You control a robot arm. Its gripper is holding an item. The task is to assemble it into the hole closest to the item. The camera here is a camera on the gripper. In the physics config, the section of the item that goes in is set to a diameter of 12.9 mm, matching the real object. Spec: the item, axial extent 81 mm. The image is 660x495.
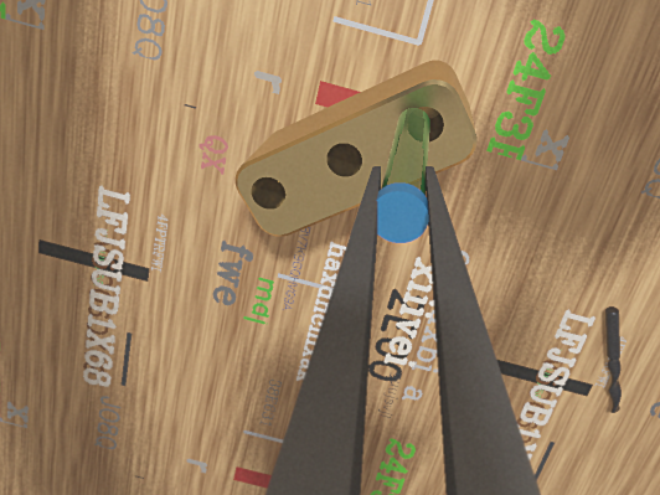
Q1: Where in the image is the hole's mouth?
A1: (425, 124)

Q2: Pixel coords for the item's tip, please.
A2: (414, 122)

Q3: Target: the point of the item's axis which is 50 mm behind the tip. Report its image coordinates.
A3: (406, 171)

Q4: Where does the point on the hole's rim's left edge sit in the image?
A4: (406, 122)

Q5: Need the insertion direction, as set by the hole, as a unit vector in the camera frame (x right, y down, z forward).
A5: [0.06, -0.33, 0.94]

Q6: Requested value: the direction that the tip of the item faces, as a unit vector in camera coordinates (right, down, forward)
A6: [0.07, -0.37, 0.93]

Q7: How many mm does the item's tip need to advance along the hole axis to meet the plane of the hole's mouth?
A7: 3.4 mm

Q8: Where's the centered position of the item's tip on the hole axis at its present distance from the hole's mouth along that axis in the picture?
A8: (425, 127)

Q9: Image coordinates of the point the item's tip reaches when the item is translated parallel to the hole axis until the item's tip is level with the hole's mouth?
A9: (414, 120)

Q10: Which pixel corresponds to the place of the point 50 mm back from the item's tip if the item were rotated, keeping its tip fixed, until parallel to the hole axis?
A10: (407, 166)

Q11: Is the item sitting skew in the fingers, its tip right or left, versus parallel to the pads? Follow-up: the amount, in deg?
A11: Right, 4°

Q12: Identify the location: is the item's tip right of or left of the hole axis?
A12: Left

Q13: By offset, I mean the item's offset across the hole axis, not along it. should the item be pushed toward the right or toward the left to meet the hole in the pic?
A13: toward the right

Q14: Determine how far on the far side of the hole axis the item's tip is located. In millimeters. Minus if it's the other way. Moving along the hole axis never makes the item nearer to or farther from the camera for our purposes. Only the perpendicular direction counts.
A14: -1.4

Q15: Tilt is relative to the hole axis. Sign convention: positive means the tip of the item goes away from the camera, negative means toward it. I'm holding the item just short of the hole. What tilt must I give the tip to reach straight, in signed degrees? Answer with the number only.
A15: 2

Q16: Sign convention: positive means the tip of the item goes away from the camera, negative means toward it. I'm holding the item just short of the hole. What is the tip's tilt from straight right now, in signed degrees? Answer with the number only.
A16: -2

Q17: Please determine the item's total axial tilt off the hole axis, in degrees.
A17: 2°
